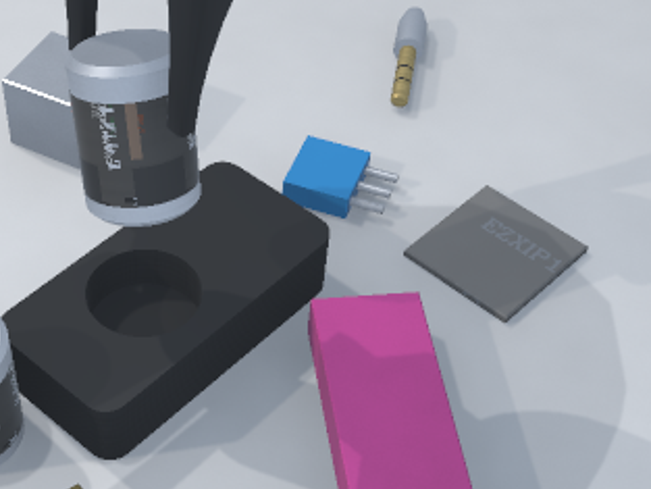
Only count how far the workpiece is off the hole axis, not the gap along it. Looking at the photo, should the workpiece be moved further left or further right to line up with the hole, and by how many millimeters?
Further left, 1 mm
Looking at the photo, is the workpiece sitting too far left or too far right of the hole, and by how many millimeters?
Too far right, 1 mm
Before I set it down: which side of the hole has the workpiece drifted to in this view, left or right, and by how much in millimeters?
Right, 1 millimeter
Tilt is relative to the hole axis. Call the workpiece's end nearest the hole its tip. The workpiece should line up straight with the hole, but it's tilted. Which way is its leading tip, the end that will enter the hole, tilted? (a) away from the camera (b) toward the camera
b
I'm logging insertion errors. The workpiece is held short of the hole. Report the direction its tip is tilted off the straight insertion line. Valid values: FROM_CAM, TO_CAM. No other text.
TO_CAM
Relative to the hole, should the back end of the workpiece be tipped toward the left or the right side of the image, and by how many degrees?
Toward the right side, 4 degrees
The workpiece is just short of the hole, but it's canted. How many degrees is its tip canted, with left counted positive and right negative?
-4°
